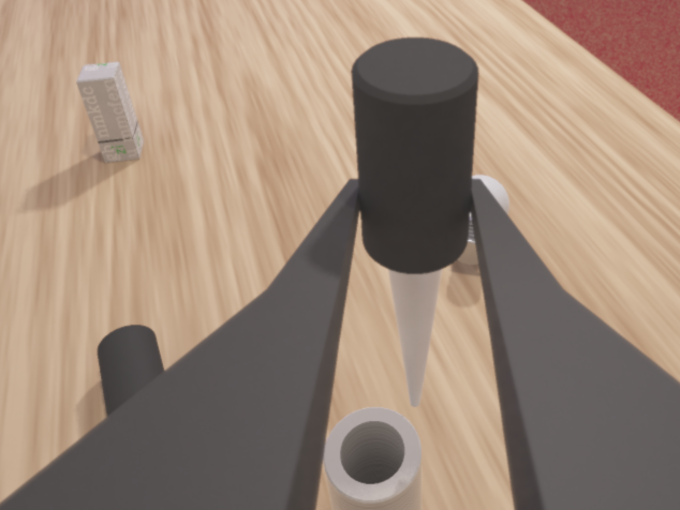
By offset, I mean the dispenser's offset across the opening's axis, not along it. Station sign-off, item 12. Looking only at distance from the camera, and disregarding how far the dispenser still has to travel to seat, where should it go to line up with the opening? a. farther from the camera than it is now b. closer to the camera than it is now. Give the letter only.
b
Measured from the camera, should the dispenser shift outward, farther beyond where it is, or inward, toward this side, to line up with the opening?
Inward
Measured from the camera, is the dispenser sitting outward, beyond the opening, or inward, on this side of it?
Outward
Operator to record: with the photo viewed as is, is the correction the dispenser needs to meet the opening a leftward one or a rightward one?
Leftward
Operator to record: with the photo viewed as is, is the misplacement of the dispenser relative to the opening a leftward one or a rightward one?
Rightward
